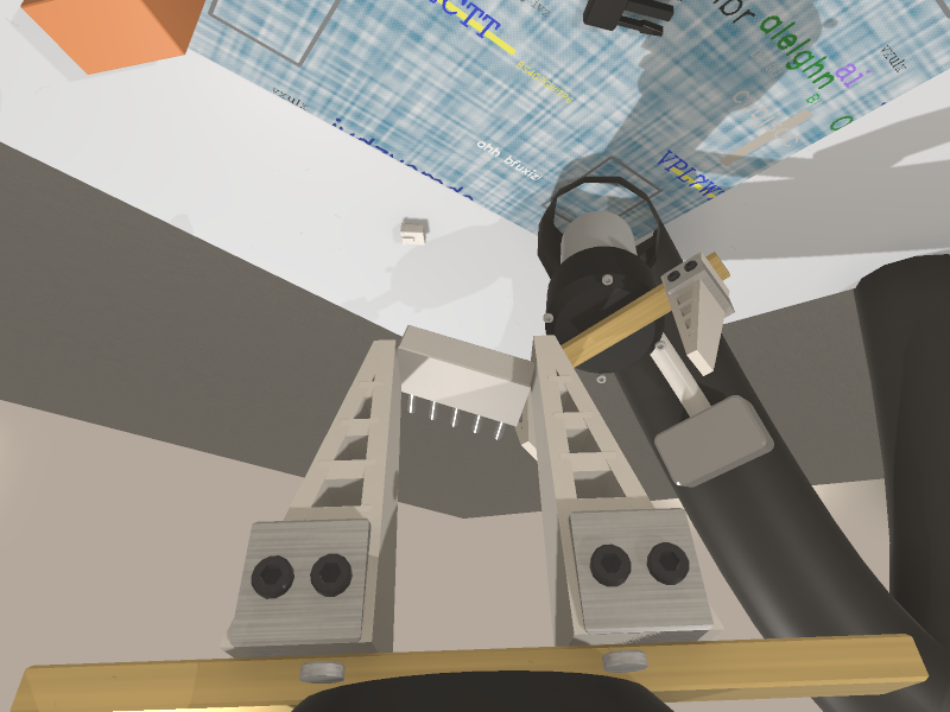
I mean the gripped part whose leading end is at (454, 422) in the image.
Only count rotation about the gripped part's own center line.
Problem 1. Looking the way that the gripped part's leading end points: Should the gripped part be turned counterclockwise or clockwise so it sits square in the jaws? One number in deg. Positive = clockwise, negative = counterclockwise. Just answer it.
-17
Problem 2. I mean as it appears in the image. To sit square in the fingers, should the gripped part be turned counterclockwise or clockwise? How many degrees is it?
Counterclockwise, 17 degrees
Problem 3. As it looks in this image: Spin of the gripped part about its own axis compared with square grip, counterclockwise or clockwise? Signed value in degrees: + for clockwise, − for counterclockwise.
17
